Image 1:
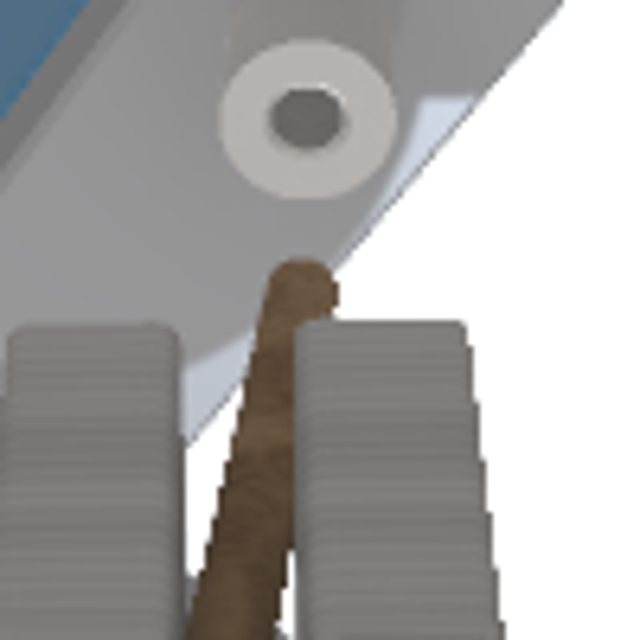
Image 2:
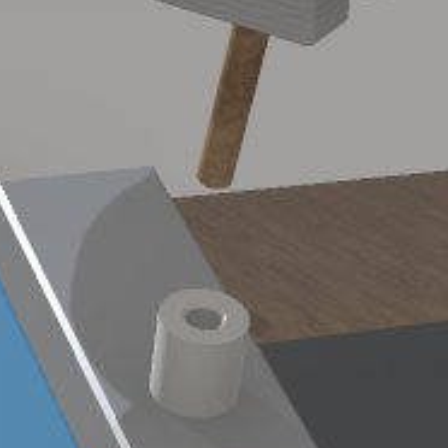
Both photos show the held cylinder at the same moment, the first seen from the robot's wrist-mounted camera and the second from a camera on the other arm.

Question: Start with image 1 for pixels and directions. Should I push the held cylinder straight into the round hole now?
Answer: Not yet. Swing the held cylinder's rear end 5 degrees to the right and 4 degrees away from the viewer, pivoting on its tip. Shift the held cylinder 2 mm toward the viewer. Then guide it straight in.
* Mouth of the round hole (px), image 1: (307, 121)
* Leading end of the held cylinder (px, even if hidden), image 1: (303, 288)
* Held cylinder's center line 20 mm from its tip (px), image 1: (275, 422)
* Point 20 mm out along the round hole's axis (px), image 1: (305, 245)
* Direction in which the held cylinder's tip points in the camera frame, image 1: [0.18, -0.48, 0.86]
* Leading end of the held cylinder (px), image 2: (213, 181)
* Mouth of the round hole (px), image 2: (204, 316)
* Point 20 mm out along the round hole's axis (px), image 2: (219, 206)
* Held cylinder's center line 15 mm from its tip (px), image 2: (235, 91)
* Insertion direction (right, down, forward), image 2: [-0.15, 0.77, 0.62]
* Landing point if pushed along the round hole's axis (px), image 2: (196, 311)
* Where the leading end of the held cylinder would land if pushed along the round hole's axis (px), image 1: (306, 139)
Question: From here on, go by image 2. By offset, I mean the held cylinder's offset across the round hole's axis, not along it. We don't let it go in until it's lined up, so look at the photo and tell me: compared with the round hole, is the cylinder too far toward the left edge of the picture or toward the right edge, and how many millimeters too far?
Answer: Toward the left edge, 1 mm
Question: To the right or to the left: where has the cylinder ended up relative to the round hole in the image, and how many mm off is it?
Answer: To the left, 1 mm
